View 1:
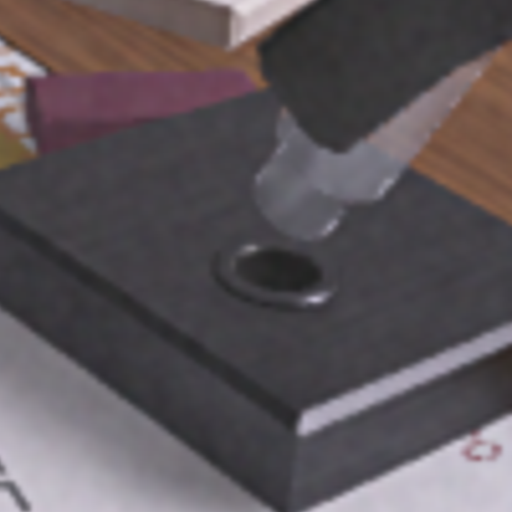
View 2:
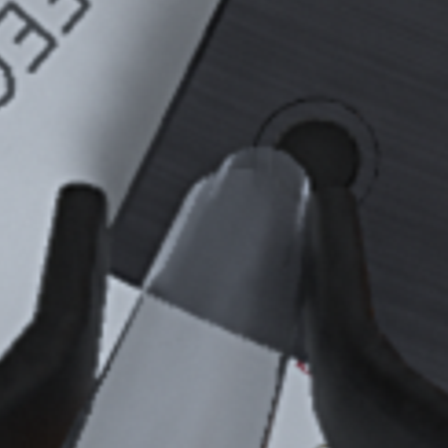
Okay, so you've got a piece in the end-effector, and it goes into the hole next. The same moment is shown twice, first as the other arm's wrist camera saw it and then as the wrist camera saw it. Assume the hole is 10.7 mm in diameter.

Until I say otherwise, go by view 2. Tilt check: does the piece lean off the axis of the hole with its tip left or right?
Right

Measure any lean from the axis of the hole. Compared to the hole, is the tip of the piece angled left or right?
Right.

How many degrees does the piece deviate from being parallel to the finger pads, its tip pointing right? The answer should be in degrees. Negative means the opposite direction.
11

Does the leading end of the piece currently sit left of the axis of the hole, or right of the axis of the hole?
Left

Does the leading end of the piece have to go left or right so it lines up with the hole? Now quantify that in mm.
Right, 6 mm

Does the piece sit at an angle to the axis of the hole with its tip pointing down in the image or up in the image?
Up

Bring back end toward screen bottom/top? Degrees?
Toward screen top, 27°

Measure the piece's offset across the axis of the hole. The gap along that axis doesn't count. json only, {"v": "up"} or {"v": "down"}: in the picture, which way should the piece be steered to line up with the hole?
{"v": "up"}

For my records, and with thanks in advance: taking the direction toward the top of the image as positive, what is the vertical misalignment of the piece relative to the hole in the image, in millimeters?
-3 mm

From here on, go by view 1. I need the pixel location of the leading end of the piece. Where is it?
[291, 205]

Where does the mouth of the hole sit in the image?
[277, 267]

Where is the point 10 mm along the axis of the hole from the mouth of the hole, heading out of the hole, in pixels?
[286, 195]

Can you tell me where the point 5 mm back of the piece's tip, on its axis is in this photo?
[311, 179]

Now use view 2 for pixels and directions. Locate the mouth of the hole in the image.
[315, 159]

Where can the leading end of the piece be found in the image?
[263, 184]

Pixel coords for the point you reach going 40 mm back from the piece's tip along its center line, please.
[184, 405]

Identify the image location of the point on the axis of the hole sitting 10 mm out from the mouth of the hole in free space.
[315, 160]

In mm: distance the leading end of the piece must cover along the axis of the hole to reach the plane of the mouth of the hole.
12 mm

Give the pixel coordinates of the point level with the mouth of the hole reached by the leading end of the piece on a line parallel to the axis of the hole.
[268, 181]

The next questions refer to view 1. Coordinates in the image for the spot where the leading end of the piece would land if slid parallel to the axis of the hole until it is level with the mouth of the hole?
[280, 295]

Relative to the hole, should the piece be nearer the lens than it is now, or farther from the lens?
Farther

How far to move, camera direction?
6 mm away from the camera.

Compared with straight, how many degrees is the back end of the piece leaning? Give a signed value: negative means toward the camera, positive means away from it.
-16°

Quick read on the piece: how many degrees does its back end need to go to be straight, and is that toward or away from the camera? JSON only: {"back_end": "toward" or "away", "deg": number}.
{"back_end": "away", "deg": 16}
